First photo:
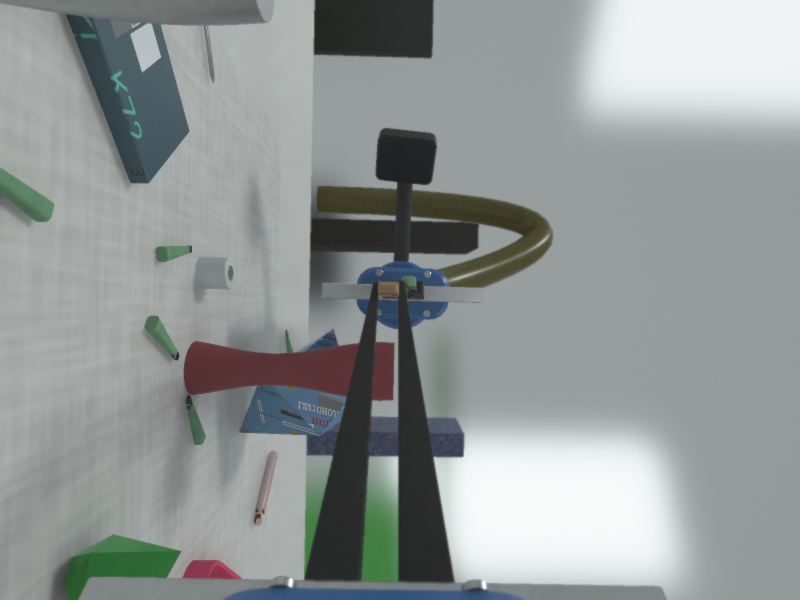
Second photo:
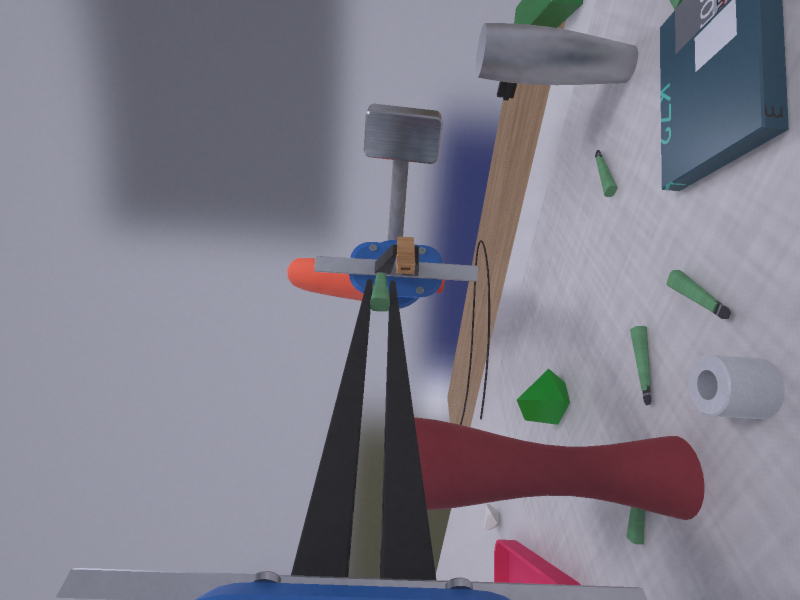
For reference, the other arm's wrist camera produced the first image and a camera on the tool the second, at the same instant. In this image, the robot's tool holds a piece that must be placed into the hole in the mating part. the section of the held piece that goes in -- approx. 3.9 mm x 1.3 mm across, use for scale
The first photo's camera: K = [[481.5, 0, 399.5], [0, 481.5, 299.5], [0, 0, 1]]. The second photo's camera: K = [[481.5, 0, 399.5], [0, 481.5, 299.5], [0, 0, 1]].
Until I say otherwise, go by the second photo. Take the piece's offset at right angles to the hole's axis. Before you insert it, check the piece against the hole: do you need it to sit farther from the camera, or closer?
Farther
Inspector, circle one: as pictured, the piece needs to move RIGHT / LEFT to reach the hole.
Right
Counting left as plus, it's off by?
10.4 mm
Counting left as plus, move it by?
-10.4 mm
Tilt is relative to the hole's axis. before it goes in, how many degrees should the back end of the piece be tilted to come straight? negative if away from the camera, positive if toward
-9.7°
